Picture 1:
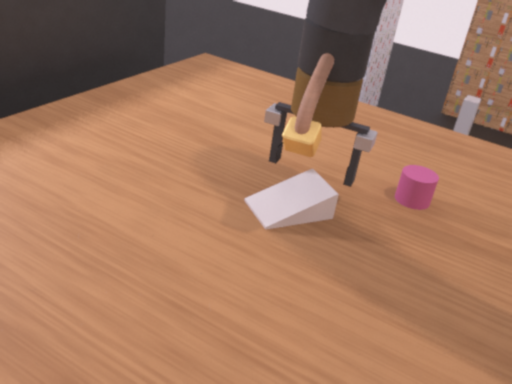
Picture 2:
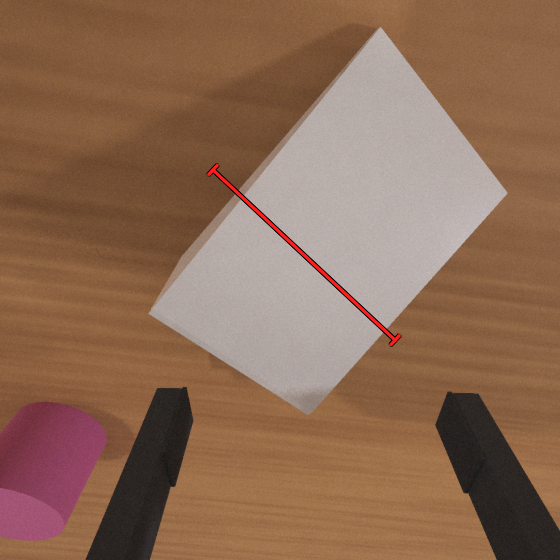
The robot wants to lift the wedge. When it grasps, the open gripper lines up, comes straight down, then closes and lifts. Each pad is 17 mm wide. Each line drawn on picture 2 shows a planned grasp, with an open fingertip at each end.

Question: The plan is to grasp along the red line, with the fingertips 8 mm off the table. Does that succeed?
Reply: Yes.
